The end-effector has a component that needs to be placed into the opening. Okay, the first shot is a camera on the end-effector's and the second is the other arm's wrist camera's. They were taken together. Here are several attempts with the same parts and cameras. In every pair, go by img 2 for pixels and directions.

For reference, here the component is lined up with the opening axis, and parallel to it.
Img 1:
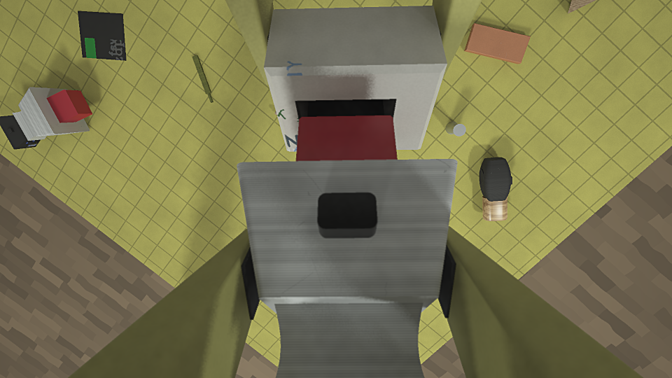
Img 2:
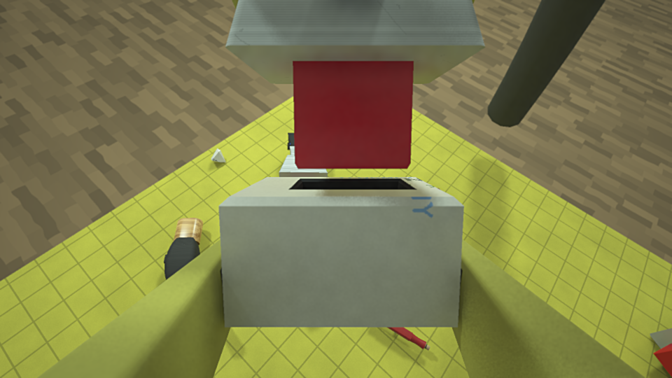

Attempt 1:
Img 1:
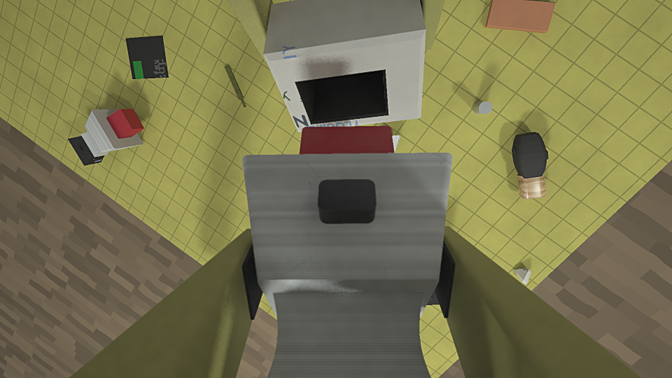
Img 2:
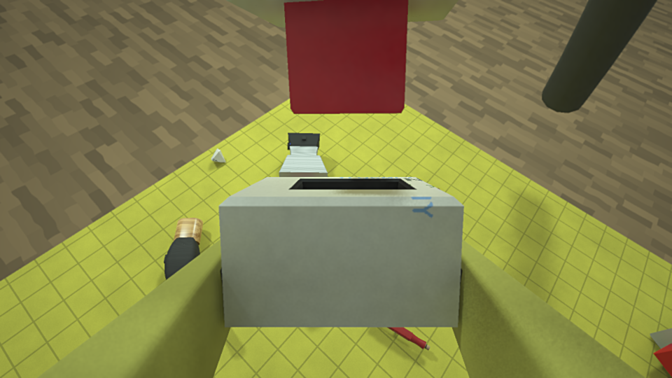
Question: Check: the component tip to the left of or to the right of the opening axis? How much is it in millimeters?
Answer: left, 0.3 mm
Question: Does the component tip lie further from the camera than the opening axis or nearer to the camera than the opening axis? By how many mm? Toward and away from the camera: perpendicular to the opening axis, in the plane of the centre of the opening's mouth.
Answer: further, 2.8 mm

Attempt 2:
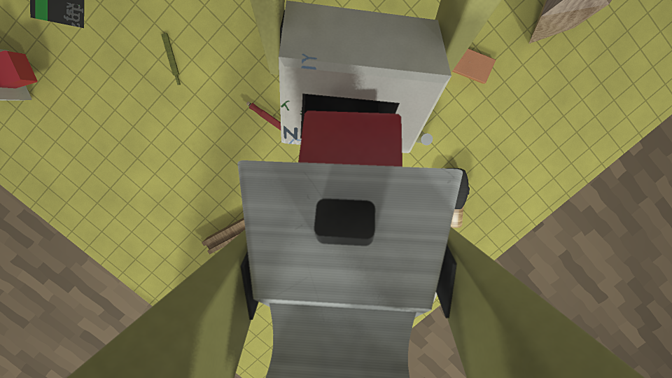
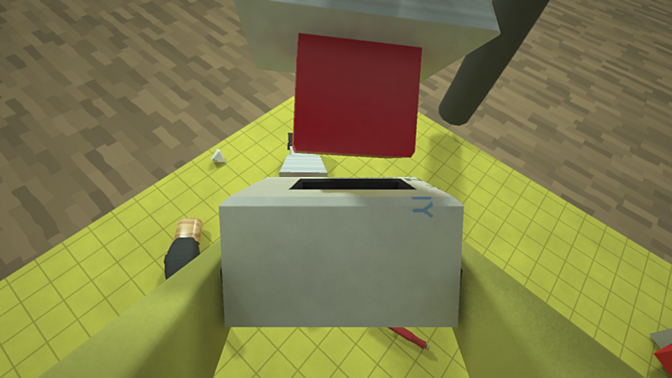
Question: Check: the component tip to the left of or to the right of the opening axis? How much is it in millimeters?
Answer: left, 1.1 mm
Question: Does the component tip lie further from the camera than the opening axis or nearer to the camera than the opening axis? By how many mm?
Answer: nearer, 5.7 mm

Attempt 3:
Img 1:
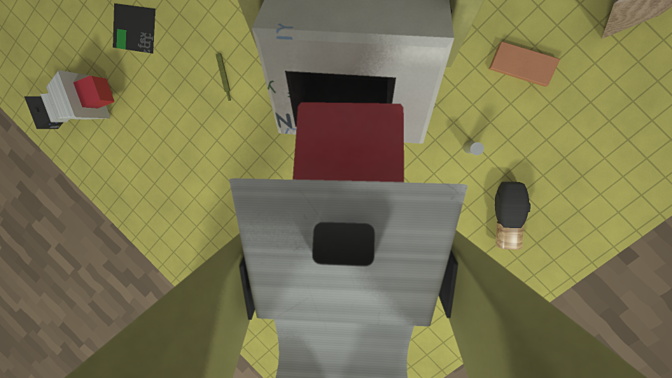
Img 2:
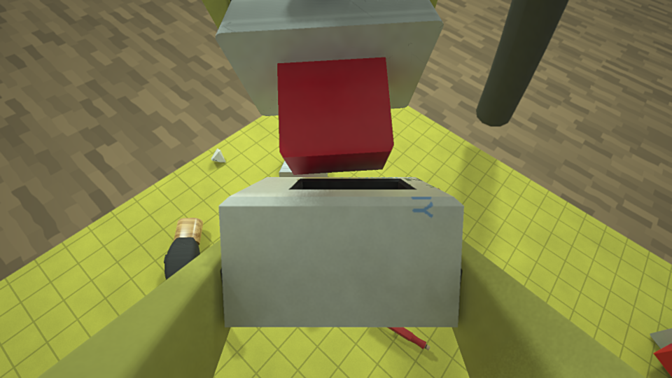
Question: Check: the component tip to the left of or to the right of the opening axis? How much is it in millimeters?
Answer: left, 4.2 mm
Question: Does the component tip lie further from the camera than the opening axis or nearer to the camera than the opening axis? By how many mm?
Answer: further, 0.1 mm
